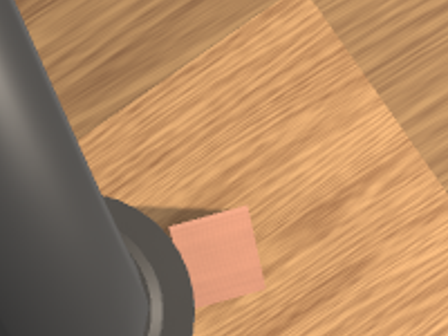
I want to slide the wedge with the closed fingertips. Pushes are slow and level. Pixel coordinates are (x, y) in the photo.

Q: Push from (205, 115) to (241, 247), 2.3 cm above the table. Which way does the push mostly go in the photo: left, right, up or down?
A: down

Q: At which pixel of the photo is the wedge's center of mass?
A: (215, 247)

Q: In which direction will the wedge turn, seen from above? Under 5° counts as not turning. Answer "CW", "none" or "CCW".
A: CW
